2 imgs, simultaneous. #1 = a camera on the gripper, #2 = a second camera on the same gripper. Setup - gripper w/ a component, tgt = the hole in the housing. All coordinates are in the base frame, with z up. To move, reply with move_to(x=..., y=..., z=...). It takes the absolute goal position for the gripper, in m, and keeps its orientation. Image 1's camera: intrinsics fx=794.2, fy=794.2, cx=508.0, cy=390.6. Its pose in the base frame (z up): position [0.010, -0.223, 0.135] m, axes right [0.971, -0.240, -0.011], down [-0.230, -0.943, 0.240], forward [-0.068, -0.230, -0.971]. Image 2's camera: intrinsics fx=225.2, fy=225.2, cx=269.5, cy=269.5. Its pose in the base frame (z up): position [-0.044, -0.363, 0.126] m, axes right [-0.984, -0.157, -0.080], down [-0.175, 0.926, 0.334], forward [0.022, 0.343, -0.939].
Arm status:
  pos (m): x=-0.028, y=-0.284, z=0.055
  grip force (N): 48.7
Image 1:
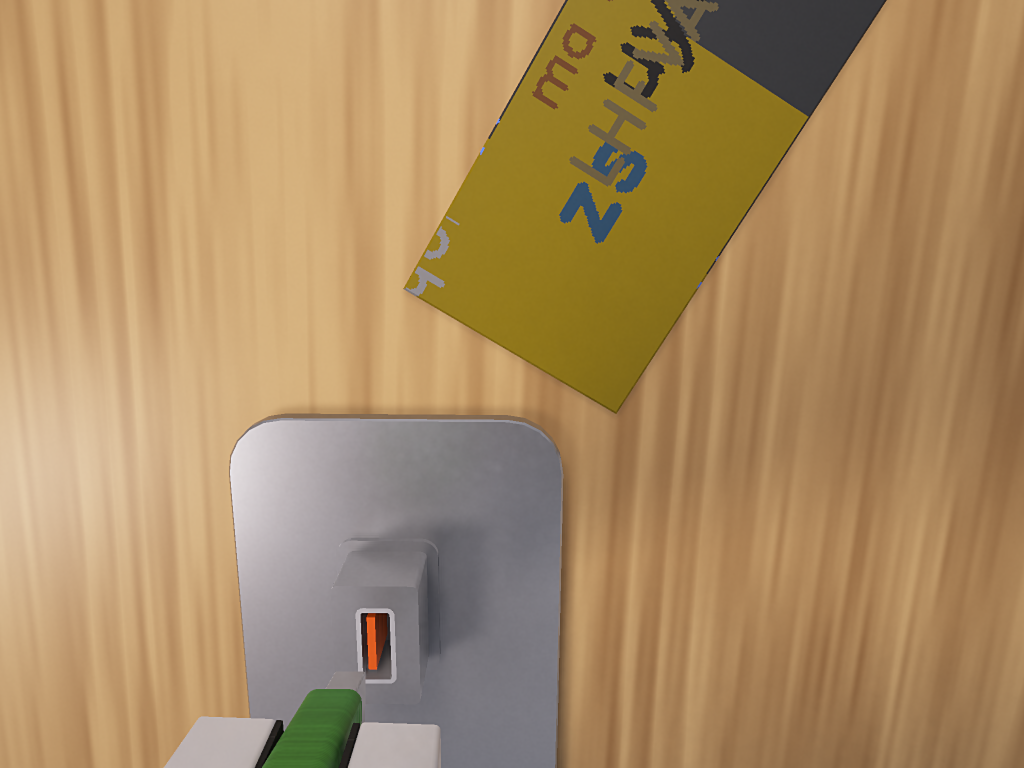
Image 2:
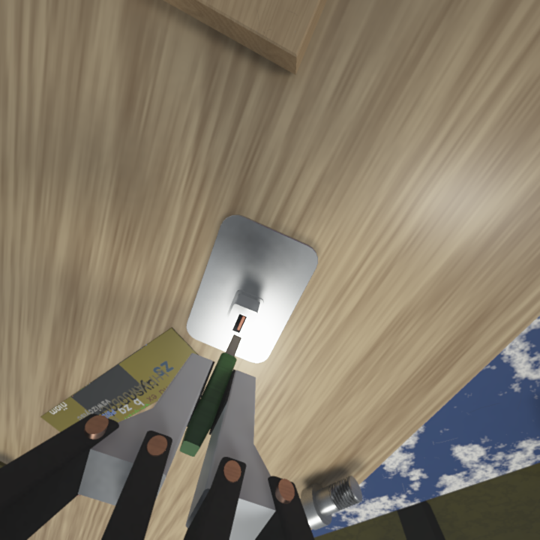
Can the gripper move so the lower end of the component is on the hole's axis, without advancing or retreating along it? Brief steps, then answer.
Now at x=-0.028, y=-0.284, z=0.055
Move by x=0.001, y=0.000, z=0.000
x: -0.028 + 0.001 = -0.027
y: -0.284 + 0.000 = -0.284
z: 0.055 + 0.000 = 0.055
So: move_to(x=-0.027, y=-0.284, z=0.055)
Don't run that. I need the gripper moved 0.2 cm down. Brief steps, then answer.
Now at x=-0.028, y=-0.284, z=0.055
Move by x=0.000, y=0.000, z=-0.002
x: -0.028 + 0.000 = -0.028
y: -0.284 + 0.000 = -0.284
z: 0.055 - 0.002 = 0.053
So: move_to(x=-0.028, y=-0.284, z=0.053)
